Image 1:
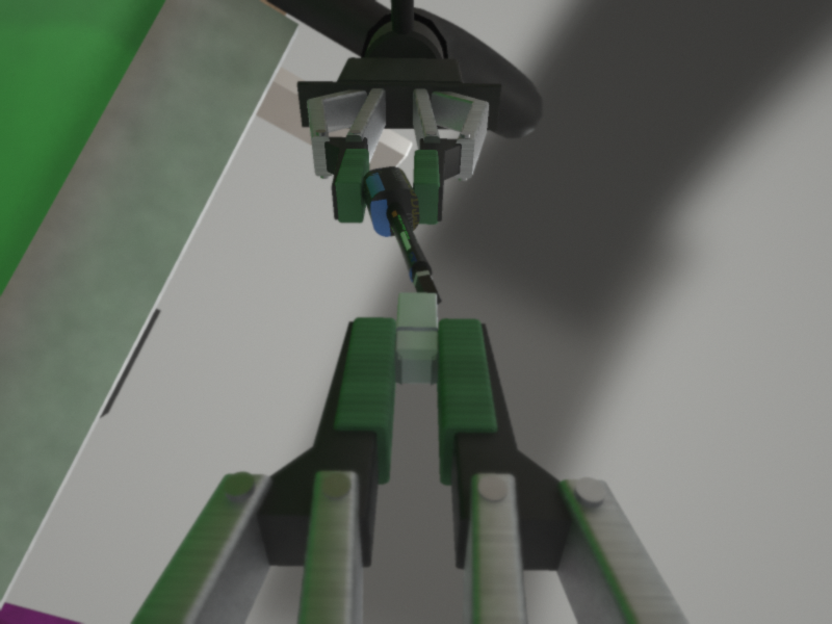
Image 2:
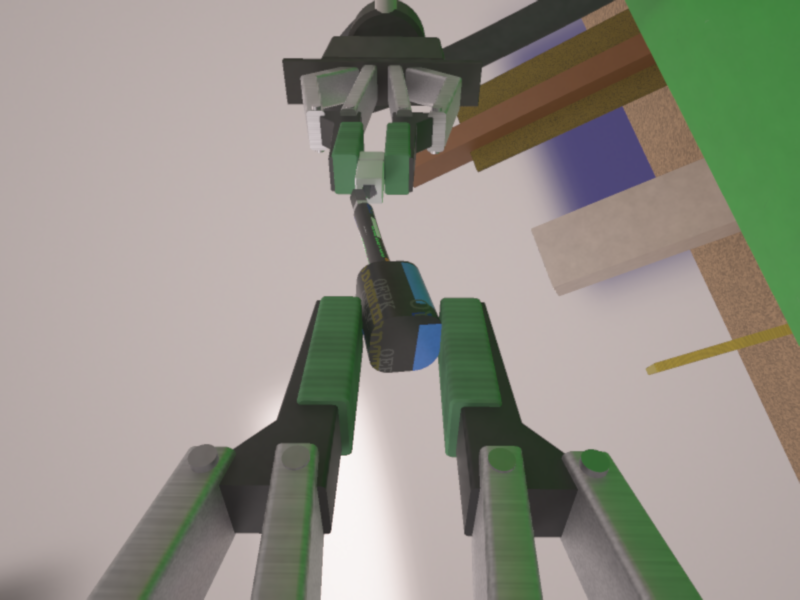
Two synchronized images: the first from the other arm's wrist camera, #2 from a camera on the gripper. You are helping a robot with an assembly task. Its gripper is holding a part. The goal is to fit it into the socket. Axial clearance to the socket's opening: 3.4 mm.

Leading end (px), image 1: (431, 300)
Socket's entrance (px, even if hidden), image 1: (417, 308)
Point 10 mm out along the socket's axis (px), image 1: (417, 288)
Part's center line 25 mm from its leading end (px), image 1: (413, 256)
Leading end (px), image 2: (357, 194)
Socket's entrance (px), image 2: (369, 191)
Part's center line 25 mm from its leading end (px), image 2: (368, 229)
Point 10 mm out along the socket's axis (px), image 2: (367, 204)
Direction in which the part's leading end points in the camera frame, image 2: [-0.21, -0.60, 0.77]
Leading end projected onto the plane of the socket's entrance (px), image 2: (358, 190)
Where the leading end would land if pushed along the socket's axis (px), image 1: (432, 307)
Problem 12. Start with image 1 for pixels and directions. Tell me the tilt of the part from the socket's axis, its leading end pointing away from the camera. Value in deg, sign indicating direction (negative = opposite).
1
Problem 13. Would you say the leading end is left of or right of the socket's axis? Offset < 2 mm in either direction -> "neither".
Right
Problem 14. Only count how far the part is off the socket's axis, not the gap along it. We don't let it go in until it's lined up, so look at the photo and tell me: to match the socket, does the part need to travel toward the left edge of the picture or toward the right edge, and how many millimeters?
Toward the left edge, 3.9 mm
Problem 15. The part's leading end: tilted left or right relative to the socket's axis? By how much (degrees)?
12° right
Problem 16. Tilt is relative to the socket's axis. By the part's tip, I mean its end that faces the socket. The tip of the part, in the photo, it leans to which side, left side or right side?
right
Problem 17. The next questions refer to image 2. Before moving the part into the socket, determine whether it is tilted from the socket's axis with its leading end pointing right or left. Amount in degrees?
12° left
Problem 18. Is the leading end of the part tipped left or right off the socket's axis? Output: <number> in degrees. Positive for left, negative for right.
12
